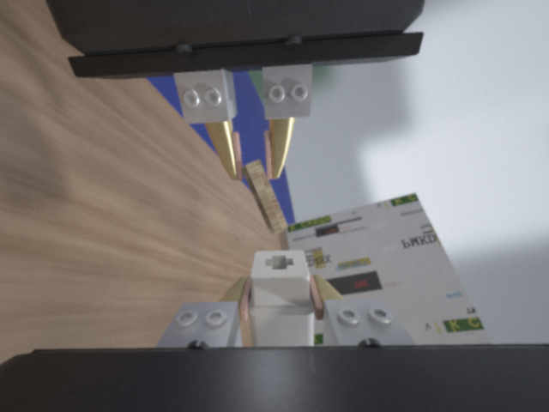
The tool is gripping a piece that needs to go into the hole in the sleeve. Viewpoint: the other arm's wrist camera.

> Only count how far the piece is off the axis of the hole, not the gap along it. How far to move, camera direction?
28.7 mm toward the camera.
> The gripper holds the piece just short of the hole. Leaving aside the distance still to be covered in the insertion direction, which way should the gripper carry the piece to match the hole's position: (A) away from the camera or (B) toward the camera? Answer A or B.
B
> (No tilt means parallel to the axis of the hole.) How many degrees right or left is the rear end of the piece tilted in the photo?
20° left.
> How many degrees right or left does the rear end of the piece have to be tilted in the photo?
20° right.
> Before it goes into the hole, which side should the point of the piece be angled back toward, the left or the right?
It should be angled back toward the left.
